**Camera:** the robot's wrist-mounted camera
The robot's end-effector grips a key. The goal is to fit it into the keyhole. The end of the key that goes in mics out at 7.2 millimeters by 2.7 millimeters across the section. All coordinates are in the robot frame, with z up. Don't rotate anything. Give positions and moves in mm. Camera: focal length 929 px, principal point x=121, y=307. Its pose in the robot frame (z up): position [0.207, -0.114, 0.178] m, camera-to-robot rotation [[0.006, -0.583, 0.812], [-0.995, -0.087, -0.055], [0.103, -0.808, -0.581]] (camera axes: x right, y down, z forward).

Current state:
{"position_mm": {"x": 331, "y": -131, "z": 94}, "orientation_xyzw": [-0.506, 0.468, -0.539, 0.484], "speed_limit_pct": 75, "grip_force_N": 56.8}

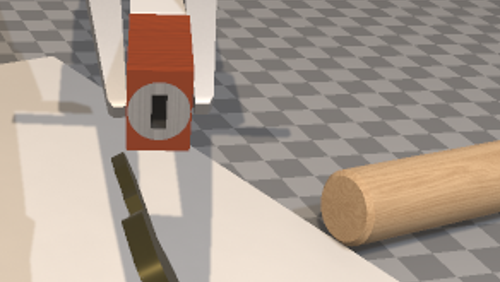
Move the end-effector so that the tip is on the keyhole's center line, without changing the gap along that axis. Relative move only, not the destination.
{"x": 0, "y": -8, "z": 0}
